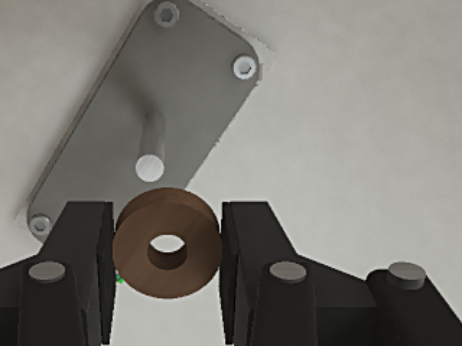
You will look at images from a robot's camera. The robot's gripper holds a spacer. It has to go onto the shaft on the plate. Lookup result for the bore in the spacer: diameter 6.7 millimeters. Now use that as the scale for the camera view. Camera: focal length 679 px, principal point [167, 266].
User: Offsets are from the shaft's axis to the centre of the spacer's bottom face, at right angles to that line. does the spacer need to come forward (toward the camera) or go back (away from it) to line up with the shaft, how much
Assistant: forward, 0.8 mm
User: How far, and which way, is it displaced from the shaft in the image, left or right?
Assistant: 4.3 mm right
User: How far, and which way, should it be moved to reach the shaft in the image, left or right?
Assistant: 4.3 mm left
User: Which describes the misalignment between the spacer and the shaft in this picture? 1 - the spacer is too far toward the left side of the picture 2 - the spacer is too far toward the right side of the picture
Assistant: 2
